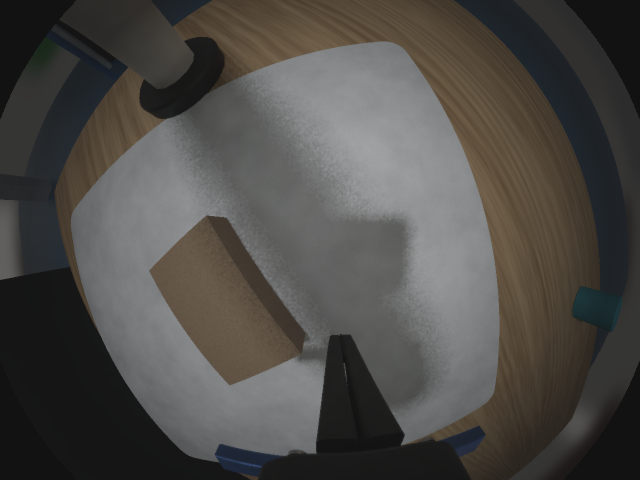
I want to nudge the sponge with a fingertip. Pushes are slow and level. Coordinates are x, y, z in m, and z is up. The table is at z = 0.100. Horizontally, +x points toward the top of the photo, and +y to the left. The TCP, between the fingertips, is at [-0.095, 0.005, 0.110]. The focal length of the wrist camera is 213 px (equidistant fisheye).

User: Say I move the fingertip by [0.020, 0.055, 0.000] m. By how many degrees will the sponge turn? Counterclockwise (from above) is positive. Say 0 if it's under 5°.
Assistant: -11

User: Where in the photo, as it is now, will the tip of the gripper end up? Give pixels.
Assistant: [256, 307]
